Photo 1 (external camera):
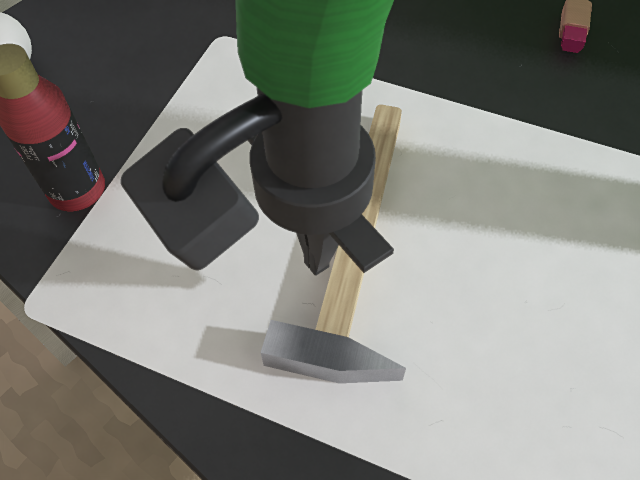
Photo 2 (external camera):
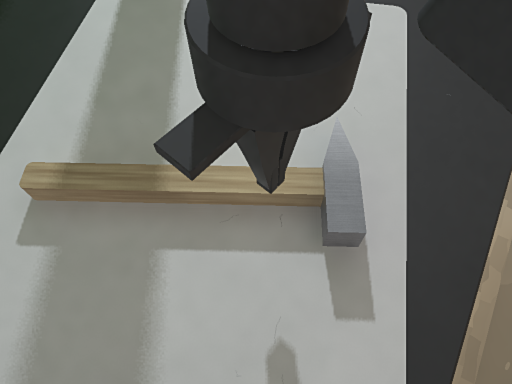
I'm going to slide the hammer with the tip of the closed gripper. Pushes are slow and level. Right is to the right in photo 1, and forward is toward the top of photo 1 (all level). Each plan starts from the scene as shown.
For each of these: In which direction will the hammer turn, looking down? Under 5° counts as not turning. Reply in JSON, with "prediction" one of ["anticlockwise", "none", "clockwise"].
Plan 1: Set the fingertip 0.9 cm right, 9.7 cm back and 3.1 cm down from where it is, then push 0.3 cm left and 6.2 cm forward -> {"prediction": "none"}
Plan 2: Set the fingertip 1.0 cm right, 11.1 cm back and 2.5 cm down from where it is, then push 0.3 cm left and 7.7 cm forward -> {"prediction": "none"}
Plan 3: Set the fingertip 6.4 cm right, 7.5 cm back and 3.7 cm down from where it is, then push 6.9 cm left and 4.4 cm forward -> {"prediction": "anticlockwise"}
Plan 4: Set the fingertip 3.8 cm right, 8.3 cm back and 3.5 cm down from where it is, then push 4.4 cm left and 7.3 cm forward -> {"prediction": "anticlockwise"}
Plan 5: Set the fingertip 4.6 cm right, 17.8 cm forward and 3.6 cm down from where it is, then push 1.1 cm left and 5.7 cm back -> {"prediction": "none"}
